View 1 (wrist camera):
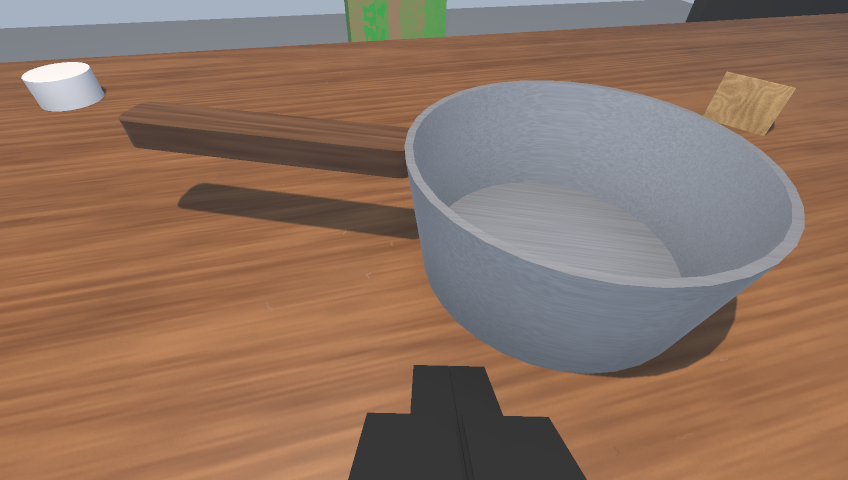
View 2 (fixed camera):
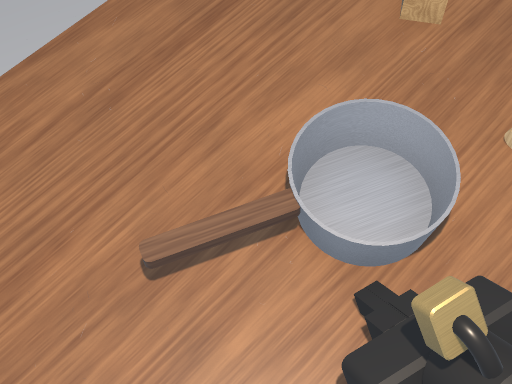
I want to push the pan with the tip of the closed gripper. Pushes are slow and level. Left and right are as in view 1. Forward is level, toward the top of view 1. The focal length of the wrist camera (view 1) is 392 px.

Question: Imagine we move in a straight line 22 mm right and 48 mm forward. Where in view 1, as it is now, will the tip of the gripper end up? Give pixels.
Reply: (493, 289)

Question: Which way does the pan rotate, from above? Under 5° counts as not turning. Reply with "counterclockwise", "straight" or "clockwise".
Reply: straight

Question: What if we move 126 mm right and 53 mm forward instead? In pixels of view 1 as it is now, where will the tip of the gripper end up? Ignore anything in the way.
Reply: (719, 283)
